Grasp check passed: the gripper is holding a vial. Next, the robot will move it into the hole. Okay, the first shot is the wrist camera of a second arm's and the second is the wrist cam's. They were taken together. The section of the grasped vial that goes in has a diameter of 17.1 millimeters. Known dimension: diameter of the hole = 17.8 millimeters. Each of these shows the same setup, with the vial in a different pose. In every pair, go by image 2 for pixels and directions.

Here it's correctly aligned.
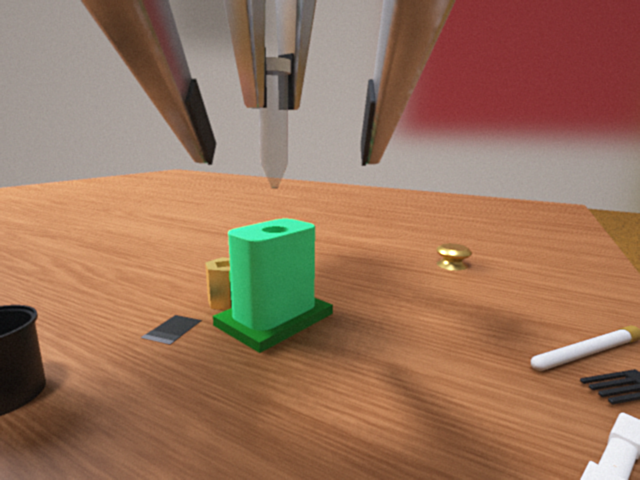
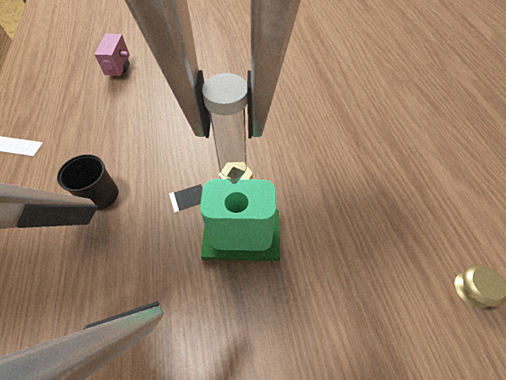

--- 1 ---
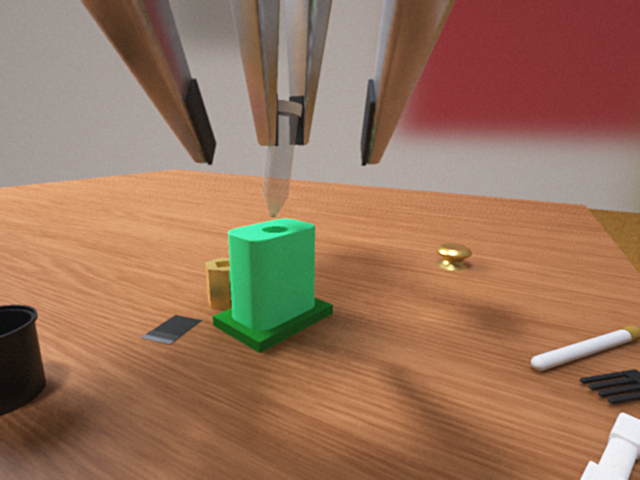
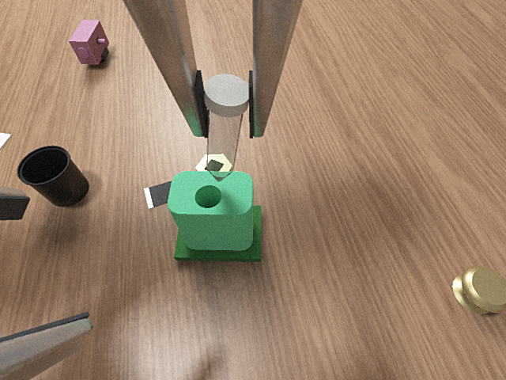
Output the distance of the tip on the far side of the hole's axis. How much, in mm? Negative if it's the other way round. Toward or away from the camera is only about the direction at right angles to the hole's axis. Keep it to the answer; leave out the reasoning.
7.8
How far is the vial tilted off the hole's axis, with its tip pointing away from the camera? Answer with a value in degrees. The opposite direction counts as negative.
3.8
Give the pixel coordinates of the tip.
(219, 179)
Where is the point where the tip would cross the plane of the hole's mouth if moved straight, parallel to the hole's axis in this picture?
(219, 184)
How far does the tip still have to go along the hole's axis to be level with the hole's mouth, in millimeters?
5.9 mm

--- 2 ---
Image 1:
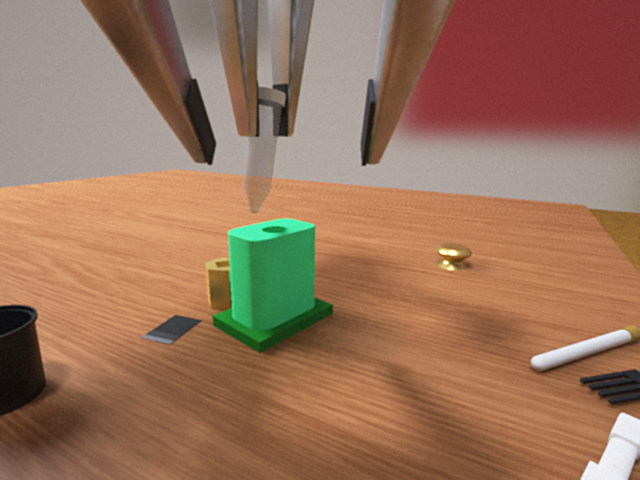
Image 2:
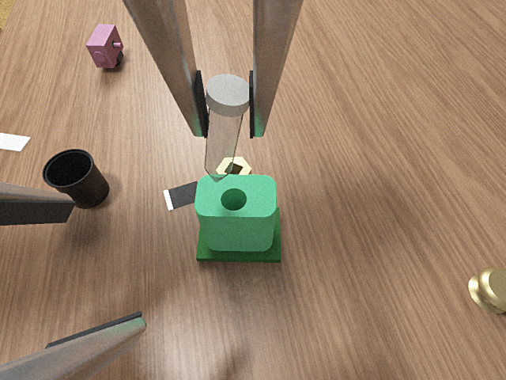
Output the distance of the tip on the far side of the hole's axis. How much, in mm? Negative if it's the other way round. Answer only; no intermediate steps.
9.6
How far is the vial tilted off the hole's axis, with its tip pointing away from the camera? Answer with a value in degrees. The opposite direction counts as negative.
2.8
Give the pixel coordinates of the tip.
(216, 179)
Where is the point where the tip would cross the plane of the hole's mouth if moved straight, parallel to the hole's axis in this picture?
(218, 189)
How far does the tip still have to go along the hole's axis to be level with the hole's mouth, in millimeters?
11.9 mm
